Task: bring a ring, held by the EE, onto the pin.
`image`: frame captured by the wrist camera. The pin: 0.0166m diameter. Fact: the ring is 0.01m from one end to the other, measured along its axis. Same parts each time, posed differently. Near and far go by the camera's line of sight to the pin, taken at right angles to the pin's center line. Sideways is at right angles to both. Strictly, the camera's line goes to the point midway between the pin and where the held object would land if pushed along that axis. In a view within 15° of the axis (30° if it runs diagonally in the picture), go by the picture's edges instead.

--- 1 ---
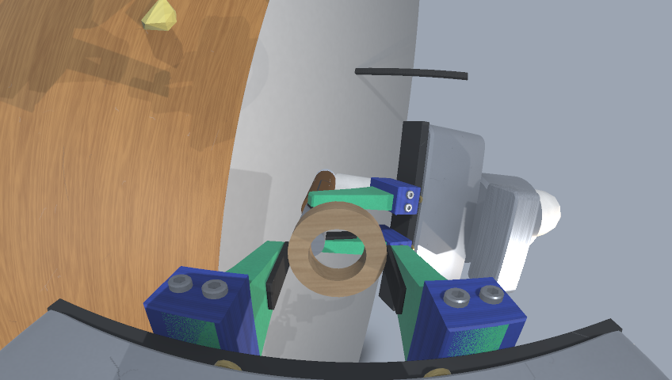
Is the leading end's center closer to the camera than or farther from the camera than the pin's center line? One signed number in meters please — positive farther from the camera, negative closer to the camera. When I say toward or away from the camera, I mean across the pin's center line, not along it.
-0.0123
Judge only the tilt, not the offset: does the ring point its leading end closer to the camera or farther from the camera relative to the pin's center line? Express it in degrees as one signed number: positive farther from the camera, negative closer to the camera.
0
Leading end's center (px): [337, 245]
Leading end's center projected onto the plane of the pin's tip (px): [338, 223]

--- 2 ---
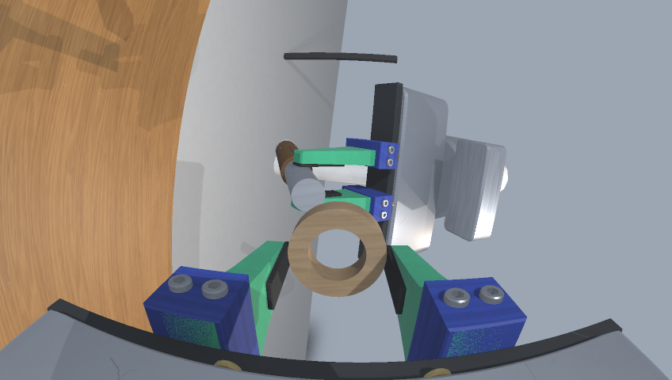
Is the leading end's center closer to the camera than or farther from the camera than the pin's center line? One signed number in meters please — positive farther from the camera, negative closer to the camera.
+0.0137
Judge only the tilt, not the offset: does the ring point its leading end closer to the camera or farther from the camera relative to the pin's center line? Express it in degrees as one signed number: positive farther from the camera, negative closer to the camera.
+9
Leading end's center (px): [337, 245]
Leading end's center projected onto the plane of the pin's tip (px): [322, 217]

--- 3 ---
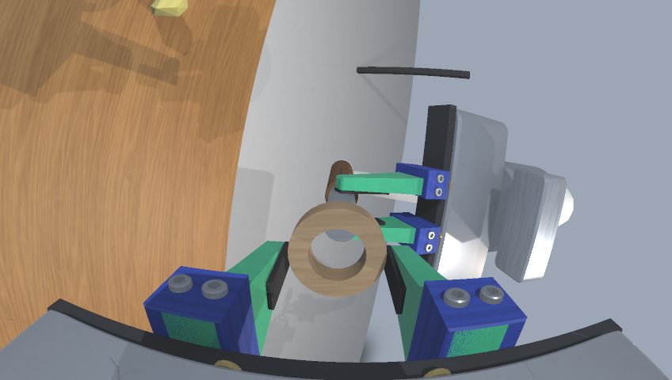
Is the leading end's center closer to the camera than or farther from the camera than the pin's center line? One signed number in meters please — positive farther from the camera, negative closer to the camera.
+0.0013
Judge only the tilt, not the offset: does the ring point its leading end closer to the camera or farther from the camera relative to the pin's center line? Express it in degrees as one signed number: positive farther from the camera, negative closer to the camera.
0
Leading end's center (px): [337, 245]
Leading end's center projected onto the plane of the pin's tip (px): [338, 228]
